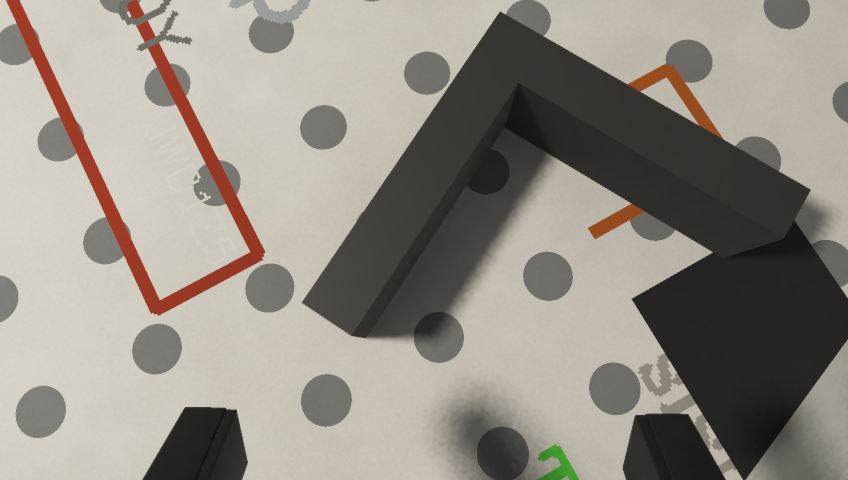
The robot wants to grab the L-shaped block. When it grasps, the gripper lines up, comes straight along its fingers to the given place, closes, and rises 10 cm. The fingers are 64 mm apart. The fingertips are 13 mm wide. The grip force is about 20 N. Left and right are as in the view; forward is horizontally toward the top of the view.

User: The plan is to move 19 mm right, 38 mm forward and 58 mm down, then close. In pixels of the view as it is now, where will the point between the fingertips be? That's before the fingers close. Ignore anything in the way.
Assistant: (505, 263)

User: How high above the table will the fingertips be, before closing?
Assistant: 8 mm

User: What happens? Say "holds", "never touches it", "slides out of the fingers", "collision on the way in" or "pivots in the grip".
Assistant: collision on the way in
